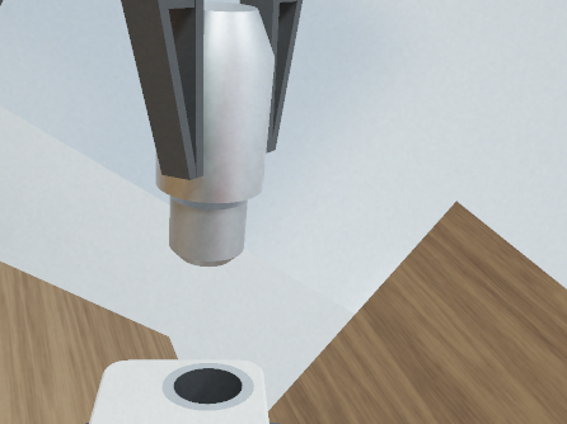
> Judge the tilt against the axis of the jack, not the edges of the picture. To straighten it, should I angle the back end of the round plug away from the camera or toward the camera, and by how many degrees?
Away from the camera, 4 degrees
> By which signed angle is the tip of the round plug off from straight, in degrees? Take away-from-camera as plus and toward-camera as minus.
+4°
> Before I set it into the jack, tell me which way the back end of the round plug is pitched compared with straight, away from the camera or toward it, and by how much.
Toward the camera by 4°
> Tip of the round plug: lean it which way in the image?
Right
